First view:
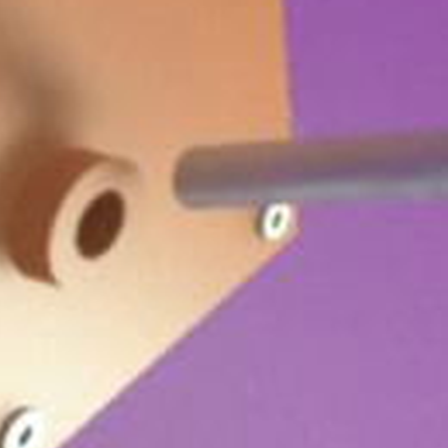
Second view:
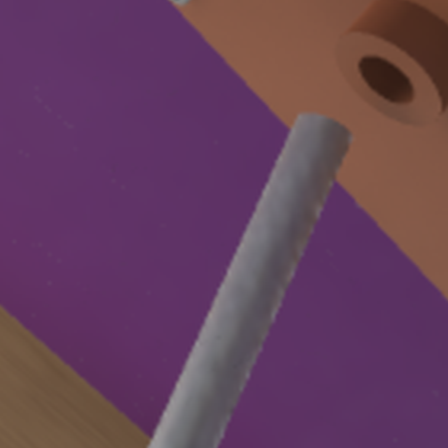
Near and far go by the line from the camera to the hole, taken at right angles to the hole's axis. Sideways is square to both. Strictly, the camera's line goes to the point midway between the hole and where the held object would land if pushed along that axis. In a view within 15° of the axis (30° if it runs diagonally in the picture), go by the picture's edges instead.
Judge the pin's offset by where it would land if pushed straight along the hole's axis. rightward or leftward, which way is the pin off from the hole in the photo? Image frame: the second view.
leftward
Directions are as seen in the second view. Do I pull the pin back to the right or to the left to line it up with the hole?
right
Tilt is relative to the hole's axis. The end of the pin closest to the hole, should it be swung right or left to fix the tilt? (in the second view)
It should be swung right.
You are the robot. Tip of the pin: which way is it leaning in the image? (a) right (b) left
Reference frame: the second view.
b
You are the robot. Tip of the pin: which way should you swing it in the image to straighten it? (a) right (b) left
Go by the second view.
a
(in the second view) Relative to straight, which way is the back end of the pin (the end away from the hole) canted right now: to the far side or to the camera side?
Far side
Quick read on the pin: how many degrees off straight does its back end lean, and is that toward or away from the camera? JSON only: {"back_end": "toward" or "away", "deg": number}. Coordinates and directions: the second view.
{"back_end": "away", "deg": 3}
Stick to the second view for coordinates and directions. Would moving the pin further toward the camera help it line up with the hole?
Yes
